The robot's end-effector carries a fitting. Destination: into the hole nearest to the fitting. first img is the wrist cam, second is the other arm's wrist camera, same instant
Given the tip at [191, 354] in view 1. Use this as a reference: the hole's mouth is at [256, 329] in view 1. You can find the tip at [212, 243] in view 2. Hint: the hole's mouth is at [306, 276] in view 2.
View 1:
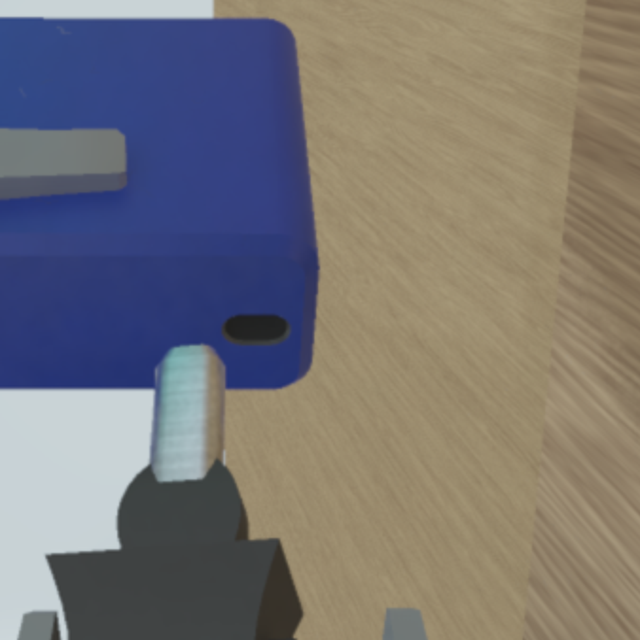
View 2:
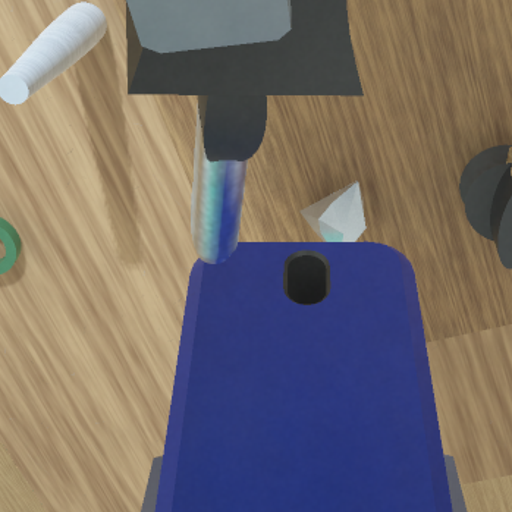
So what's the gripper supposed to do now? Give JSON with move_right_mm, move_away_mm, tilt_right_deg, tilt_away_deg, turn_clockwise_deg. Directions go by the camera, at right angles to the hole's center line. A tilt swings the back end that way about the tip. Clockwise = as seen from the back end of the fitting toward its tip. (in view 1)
{"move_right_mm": 9.0, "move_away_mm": 11.4, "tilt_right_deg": 1, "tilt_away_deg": -8, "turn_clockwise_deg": 10}
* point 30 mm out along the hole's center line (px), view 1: [260, 500]
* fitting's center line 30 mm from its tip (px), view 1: [181, 579]
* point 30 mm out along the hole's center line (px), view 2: [306, 102]
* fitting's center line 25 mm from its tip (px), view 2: [228, 70]
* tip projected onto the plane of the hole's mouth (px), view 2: [221, 327]
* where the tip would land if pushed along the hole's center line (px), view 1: [194, 273]
